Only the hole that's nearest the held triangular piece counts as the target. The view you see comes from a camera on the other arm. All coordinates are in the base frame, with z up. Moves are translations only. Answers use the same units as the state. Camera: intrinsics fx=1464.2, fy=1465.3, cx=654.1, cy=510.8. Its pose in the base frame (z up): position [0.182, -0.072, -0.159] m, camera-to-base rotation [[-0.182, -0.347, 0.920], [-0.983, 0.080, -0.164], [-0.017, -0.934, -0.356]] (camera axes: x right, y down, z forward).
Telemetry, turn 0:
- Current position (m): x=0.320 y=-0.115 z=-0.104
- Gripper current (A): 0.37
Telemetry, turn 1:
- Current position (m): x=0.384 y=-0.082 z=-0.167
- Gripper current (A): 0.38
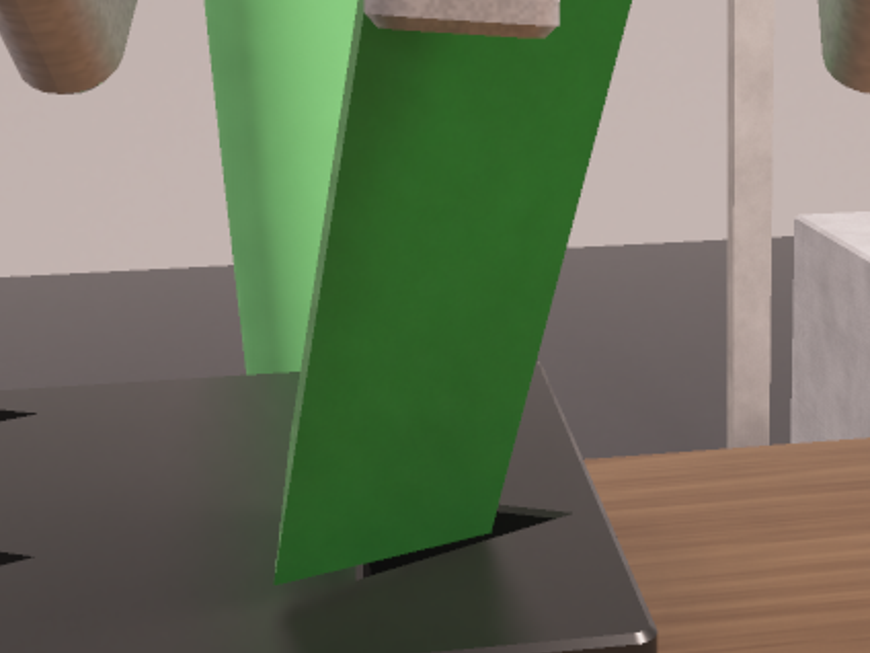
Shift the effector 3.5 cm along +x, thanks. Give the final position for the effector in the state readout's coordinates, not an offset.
x=0.419 y=-0.082 z=-0.167

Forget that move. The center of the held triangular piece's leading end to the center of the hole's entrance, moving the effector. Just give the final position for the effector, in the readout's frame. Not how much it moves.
x=0.392 y=-0.095 z=-0.172
